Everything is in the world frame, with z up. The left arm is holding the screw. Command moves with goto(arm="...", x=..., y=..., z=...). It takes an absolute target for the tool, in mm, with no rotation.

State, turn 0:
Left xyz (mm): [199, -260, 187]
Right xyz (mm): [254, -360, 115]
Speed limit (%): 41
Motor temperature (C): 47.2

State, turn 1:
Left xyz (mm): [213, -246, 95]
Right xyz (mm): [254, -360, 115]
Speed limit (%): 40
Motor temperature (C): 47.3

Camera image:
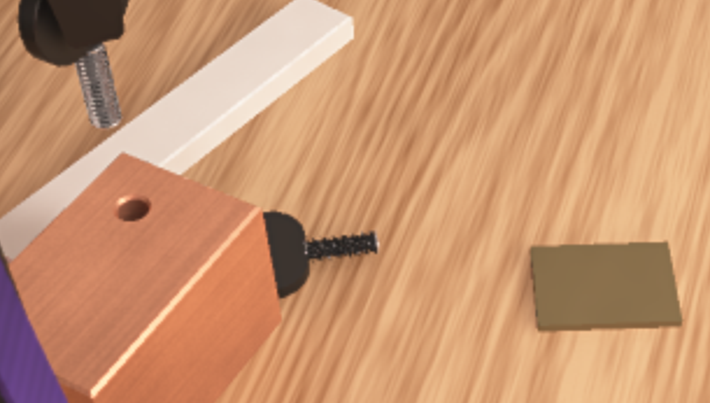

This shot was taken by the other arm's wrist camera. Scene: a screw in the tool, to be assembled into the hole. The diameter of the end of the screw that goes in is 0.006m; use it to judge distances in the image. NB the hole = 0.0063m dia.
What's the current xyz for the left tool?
[213, -246, 95]
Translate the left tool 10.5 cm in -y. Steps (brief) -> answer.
Now at [213, -246, 95]
Move by [0, -105, 0]
x: 213 + 0 = 213
y: -246 - 105 = -351
z: 95 + 0 = 95
Answer: goto(arm="left", x=213, y=-351, z=95)
